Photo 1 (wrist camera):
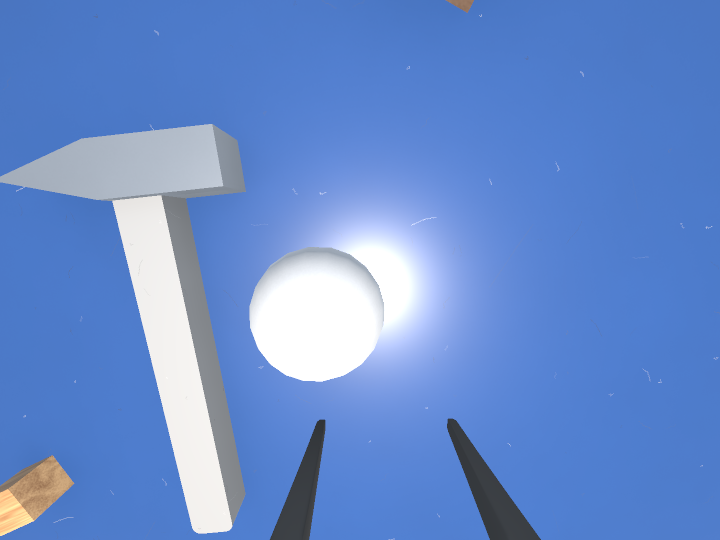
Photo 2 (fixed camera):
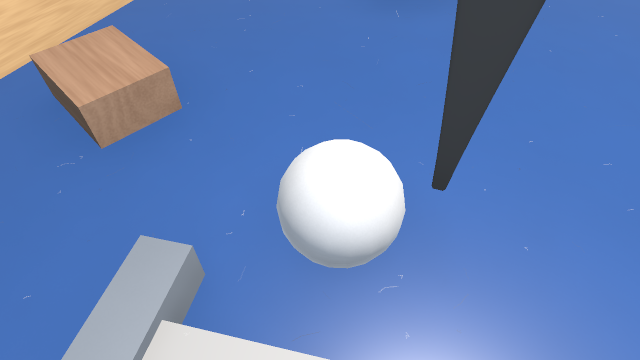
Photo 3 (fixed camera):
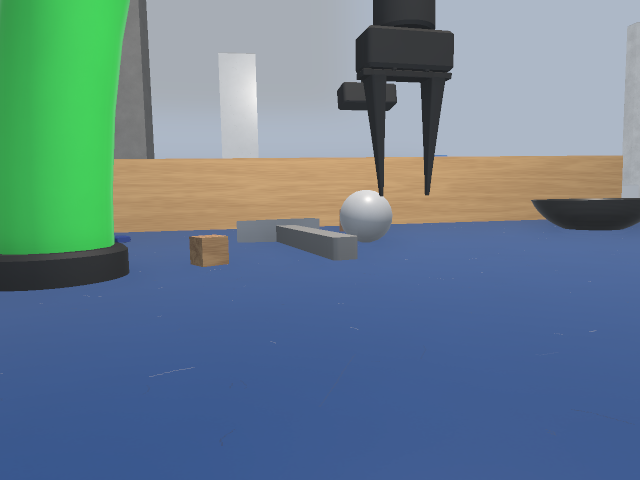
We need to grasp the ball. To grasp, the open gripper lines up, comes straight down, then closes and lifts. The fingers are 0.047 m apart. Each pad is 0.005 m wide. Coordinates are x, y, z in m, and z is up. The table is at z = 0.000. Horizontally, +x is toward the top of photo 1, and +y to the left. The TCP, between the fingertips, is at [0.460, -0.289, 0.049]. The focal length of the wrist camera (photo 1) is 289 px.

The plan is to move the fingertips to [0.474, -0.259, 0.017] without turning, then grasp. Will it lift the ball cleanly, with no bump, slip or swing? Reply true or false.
false

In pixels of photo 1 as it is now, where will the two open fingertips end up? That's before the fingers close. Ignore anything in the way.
[269, 354] and [366, 353]
